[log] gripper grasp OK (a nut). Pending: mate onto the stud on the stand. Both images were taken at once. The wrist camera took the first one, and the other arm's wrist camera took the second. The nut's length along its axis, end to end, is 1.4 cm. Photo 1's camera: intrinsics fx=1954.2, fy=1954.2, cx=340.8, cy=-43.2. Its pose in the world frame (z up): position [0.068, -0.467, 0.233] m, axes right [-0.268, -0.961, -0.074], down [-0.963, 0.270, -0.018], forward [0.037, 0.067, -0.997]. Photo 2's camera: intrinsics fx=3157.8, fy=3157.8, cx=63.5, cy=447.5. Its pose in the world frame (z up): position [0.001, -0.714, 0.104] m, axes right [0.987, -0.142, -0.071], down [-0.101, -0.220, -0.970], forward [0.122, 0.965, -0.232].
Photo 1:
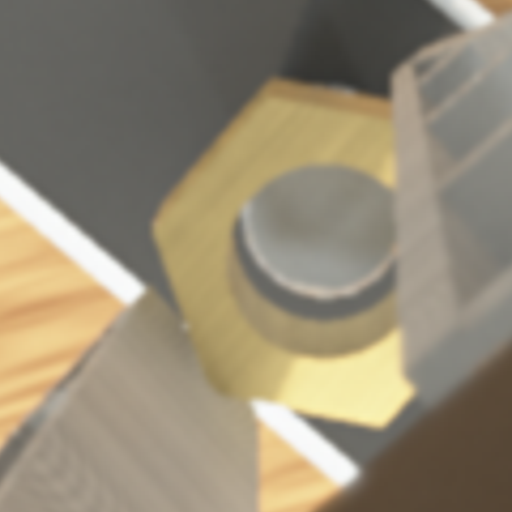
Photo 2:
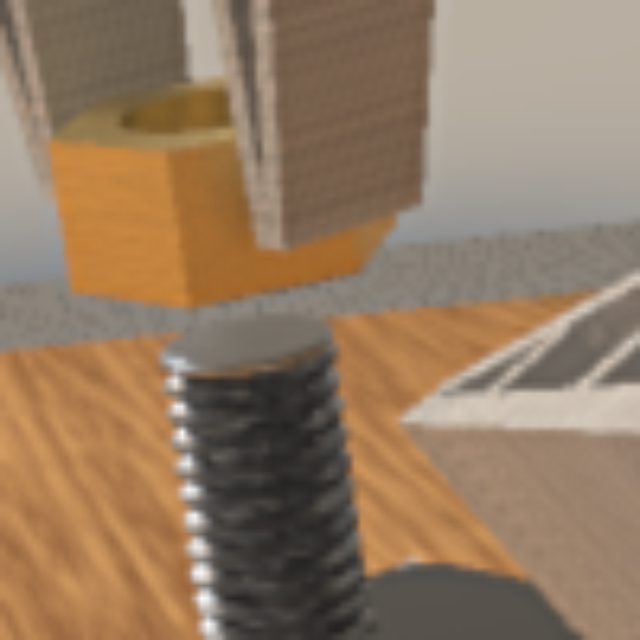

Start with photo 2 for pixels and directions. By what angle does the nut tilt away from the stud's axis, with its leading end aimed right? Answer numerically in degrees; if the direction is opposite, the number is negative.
0
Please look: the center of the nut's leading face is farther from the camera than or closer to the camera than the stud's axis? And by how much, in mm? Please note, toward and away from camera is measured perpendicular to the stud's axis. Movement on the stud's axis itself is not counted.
0.0 mm
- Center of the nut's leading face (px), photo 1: (324,230)
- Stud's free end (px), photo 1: (324,216)
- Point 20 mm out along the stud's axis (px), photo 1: (325,260)
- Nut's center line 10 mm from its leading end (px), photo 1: (325,253)
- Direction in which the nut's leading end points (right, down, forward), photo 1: [-0.01, -0.05, 1.00]
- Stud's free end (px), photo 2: (246,338)
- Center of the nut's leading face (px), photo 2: (235,260)
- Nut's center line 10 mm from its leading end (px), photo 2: (219,148)
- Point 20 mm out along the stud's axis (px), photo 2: (214,117)
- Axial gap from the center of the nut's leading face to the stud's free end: 7.2 mm
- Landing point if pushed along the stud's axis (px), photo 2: (246,338)
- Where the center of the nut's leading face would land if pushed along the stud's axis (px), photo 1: (324,216)
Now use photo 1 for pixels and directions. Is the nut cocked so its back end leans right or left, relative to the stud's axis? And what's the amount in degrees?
0°
